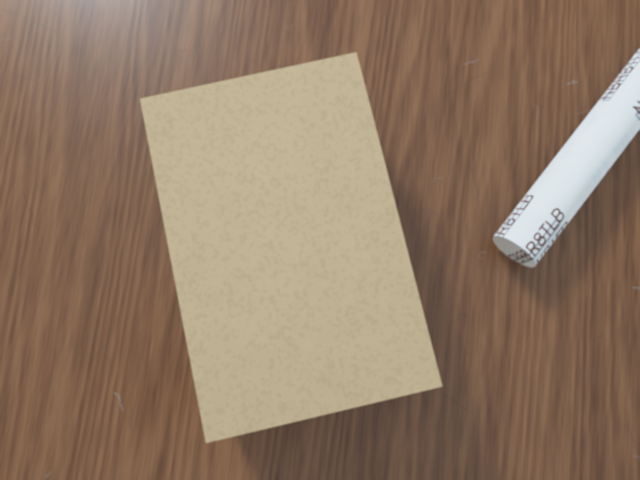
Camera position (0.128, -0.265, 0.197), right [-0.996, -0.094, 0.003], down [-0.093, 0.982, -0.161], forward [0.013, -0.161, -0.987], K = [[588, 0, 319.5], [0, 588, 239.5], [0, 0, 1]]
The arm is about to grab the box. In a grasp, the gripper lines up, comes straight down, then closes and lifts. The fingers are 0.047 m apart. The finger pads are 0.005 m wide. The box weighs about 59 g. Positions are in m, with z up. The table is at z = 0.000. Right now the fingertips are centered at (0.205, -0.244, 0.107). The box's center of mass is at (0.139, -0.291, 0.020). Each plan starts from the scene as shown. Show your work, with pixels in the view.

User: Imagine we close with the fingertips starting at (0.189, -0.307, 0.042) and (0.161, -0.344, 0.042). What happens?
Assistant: Open fingertips: (108, 161) and (229, 43)
Their height above the table: 0.042 m
Way in: clear.
Between the pads: nothing. They close 0.003 m short of it.
Answer: The fingers miss it, and close on air.

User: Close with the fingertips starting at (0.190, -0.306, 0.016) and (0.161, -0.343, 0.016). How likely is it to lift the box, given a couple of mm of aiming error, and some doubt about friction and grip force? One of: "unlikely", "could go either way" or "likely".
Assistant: Open fingertips: (135, 186) and (239, 83)
Their height above the table: 0.016 m
Way in: clear.
The fingers overlap it by 0.023 m from their tips.
They meet a corner or a slope.
That's too steep for friction to hold.
Answer: unlikely
